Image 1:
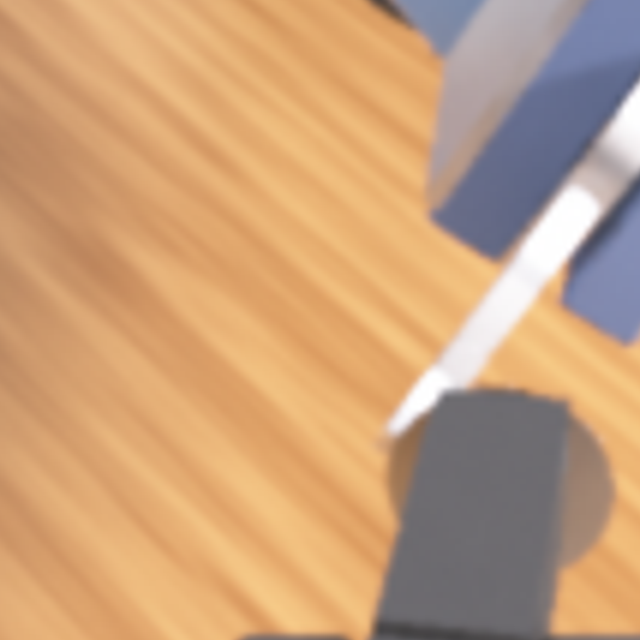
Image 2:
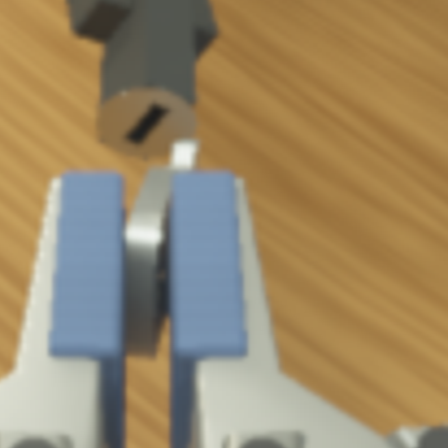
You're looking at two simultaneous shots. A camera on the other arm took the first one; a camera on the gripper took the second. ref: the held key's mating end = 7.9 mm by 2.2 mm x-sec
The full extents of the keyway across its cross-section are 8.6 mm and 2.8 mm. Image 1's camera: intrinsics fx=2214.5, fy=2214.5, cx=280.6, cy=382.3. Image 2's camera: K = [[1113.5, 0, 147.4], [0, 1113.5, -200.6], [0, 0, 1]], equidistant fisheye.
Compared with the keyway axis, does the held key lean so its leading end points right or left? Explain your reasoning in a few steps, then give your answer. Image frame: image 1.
Leading end at [395, 449]
30 mm back along its center line: [599, 174]
If it were straight, that would be at [456, 241]
The difference has a component of 121.7 px right
At about 14.07 px/mm, that's 121.7 / 14.07 = 8.6 mm
Its rear end leans asin(8.6 / 30) = 17° that way, so its leading end points left
Answer: left
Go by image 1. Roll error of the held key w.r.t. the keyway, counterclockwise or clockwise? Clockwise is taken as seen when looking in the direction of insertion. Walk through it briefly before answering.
Across its leading end, its midline runs from [380, 438] to [409, 460]
Matched to the keyway, that would run from [379, 443] to [411, 454]
So it's rolled about 30° counterclockwise
Answer: counterclockwise
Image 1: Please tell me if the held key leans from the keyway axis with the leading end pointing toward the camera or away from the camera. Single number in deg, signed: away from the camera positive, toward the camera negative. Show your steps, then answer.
Leading end at [395, 449]
30 mm back along its center line: [599, 174]
If it were straight, that would be at [456, 241]
The difference has a component of 114.4 px toward the camera
At about 12.76 px/mm, that's 114.4 / 12.76 = 9.0 mm
Its rear end leans asin(9.0 / 30) = 17° that way, so its leading end points away from the camera
Answer: 17
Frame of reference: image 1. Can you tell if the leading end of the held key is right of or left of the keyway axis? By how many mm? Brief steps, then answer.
Leading end at [395, 449], keyway at [499, 486]
Gap along the axis ≈ 1.8 mm
Pushed straight in, it lands at [390, 464]
Its miss has a component of 110.8 px left
Scale that way ≈ 16.55 px/mm
Offset = 110.8 / 16.55 = 6.7 mm
Answer: left, 6.7 mm
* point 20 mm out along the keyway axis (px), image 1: [531, 334]
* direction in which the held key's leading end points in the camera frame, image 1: [-0.51, 0.62, -0.60]
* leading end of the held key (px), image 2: [191, 146]
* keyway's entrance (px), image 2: [146, 124]
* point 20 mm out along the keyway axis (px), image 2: [146, 236]
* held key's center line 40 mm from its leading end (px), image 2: [141, 294]
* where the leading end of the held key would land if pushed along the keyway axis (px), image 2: [190, 137]
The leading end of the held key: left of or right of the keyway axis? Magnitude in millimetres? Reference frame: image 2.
right, 6.1 mm
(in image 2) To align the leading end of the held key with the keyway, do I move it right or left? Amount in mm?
left, 6.1 mm
